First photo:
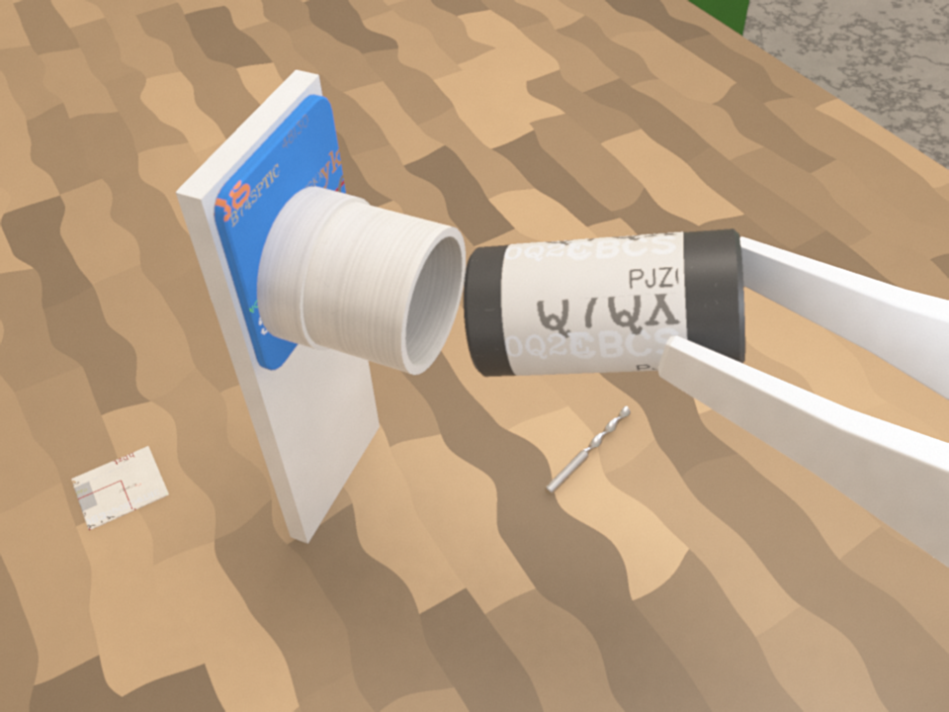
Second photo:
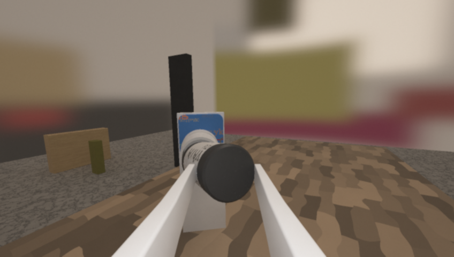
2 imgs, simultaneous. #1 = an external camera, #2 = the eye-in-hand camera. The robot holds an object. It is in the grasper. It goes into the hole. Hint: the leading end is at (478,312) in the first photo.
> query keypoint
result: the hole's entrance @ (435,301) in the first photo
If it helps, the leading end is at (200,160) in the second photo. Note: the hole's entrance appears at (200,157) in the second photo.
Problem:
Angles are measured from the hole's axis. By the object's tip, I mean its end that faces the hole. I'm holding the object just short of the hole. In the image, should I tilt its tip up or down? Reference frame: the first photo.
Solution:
Up

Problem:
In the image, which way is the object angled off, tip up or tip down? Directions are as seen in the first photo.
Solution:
Tip down

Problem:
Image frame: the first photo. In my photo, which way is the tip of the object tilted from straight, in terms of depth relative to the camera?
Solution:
Toward the camera

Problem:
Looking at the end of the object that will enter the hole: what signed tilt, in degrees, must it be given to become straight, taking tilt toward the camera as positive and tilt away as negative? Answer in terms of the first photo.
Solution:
-3°

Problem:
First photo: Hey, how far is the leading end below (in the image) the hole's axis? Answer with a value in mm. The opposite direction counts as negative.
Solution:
-1

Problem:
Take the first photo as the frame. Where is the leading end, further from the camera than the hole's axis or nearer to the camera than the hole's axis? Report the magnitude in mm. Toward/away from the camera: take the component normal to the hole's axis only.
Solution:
1 mm nearer

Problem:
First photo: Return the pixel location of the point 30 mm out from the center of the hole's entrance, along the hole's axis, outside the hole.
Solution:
(505,321)

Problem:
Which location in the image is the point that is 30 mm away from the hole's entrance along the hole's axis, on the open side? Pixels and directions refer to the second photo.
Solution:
(200,164)

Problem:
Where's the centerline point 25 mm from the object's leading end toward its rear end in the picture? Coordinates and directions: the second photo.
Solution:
(205,162)

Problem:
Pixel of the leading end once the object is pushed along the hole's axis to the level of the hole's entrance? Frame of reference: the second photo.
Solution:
(200,156)

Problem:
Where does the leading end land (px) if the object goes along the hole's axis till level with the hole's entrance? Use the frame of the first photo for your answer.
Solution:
(434,300)
